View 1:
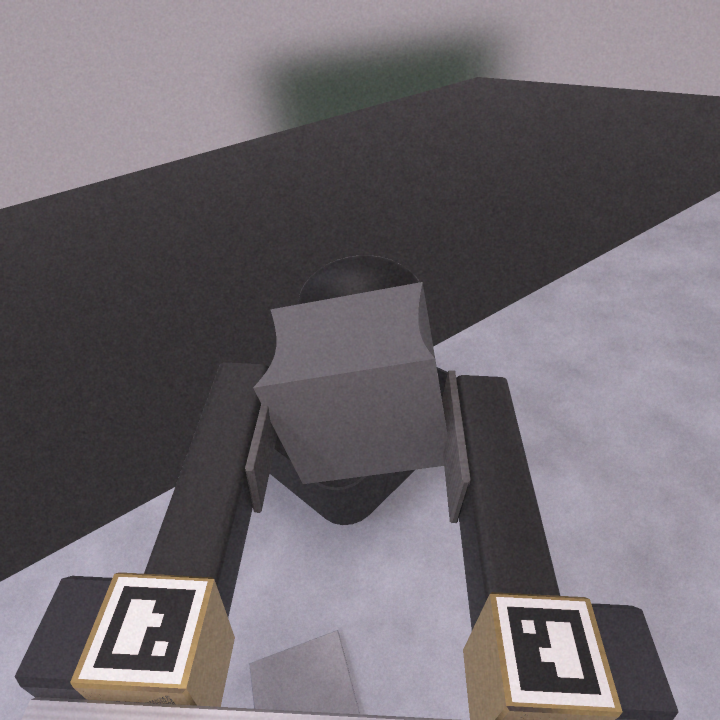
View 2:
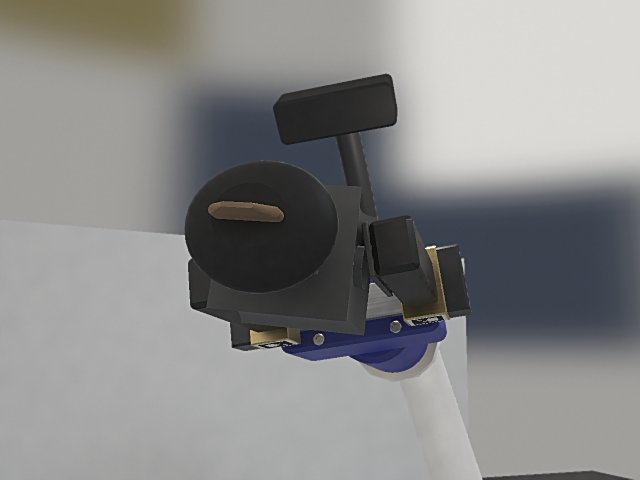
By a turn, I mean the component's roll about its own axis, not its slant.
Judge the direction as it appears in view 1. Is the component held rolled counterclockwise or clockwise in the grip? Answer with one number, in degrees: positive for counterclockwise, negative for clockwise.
14
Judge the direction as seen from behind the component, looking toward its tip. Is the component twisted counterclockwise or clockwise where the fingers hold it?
Counterclockwise
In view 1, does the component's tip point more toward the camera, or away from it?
Away
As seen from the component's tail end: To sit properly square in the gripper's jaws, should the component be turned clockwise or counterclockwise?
Clockwise
